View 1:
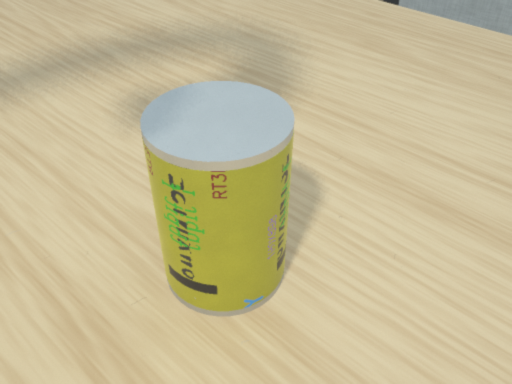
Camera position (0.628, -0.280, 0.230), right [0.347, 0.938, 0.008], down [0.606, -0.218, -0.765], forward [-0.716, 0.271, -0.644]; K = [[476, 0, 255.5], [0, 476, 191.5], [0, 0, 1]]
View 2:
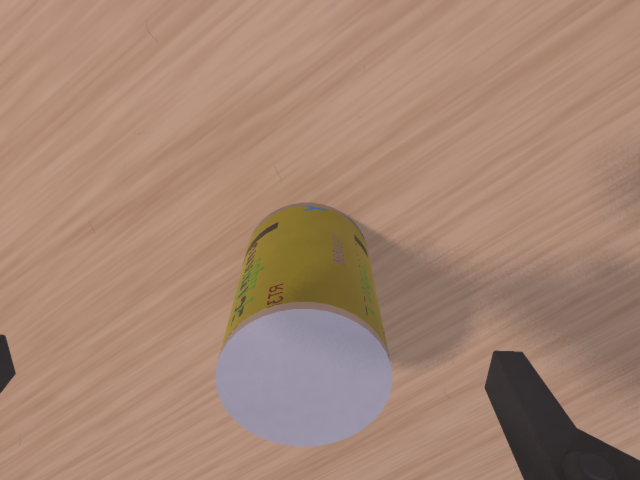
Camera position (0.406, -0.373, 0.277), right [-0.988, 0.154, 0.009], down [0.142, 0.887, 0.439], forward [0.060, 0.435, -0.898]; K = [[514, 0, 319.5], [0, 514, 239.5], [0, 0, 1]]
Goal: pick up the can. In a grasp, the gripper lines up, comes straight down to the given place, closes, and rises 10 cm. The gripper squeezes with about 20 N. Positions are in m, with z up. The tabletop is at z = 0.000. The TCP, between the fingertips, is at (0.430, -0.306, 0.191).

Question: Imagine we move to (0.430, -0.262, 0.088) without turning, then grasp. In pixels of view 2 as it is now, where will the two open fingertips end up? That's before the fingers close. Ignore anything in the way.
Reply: (184, 279) and (418, 287)

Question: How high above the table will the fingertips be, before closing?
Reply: 0.088 m

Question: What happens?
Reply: It slips out as the fingers close.
